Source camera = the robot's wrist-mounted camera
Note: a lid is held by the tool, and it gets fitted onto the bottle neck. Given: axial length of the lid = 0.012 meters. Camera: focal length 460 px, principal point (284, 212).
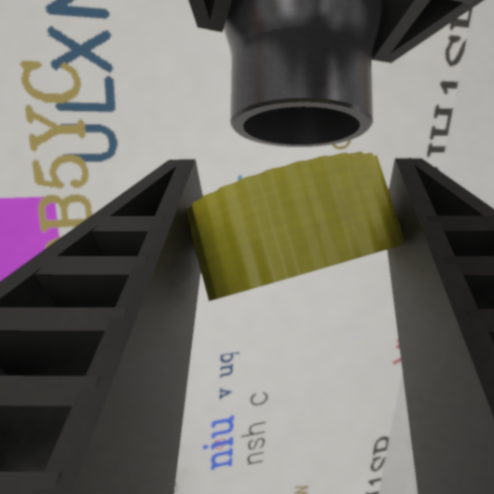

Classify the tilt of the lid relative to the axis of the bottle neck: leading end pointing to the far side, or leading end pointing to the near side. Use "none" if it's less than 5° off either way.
none
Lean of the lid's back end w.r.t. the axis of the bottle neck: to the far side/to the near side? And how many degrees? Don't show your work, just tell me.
Far side, 1°
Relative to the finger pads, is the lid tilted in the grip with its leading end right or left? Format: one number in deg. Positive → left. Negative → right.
16
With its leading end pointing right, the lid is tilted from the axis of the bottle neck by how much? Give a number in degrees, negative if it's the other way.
-16
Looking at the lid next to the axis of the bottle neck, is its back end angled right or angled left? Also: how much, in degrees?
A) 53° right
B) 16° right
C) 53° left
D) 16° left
B
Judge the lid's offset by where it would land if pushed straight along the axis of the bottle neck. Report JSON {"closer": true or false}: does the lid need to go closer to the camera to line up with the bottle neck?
{"closer": false}
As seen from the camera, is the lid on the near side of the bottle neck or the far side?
near
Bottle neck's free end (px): (301, 128)
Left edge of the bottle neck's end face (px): (233, 128)
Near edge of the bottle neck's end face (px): (302, 102)
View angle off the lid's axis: 79°
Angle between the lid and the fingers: 40°
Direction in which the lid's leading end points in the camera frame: [-0.28, -0.95, 0.14]
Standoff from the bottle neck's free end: 10.6 mm
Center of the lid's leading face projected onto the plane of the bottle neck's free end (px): (282, 115)
